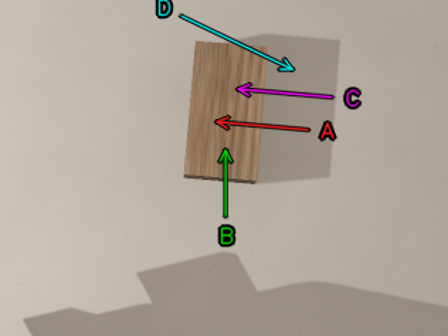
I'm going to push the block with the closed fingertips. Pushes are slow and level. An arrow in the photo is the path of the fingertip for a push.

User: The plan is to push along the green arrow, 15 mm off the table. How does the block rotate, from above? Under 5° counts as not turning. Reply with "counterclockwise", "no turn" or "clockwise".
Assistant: no turn
